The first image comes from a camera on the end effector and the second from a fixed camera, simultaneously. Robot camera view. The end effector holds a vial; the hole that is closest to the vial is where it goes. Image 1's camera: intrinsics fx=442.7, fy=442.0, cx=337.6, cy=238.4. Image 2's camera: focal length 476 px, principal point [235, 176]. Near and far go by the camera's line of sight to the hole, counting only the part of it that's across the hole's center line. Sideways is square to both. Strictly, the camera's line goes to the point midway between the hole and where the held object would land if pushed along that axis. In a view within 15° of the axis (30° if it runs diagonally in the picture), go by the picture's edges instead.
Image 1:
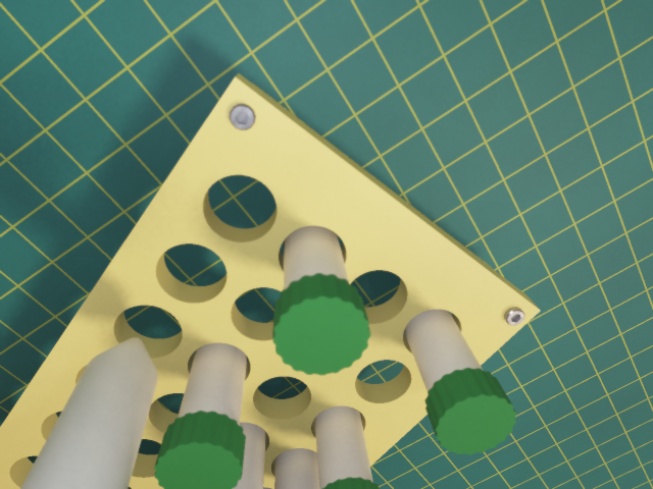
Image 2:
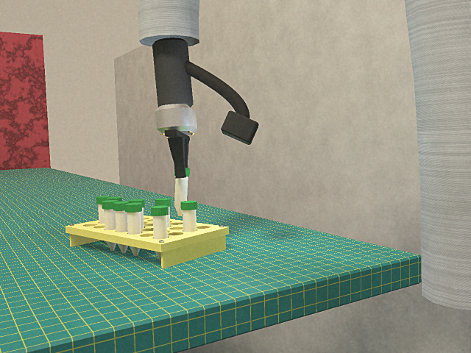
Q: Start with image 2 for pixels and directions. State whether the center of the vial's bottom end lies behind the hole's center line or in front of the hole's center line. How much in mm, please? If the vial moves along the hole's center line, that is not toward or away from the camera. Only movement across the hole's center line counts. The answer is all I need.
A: 0 mm

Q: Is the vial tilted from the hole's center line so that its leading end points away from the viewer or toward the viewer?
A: Away

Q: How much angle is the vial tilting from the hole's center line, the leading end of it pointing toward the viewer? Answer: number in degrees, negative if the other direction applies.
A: -6.2

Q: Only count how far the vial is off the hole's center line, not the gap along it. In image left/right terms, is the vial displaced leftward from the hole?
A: No

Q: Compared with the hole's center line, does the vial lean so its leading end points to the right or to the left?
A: Left

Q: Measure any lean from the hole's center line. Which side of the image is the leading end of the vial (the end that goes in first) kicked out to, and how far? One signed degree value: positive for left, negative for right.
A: 4.5°
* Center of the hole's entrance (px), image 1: [148, 332]
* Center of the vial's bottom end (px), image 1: [134, 344]
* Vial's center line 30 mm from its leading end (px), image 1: [95, 442]
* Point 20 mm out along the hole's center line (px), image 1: [122, 390]
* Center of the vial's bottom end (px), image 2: [180, 215]
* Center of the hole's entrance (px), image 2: [177, 223]
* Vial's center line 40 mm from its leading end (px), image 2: [181, 182]
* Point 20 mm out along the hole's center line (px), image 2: [176, 206]
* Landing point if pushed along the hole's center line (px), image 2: [180, 223]
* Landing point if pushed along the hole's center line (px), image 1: [145, 321]

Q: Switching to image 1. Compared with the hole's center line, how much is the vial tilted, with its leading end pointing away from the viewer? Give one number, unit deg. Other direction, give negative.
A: 7.3
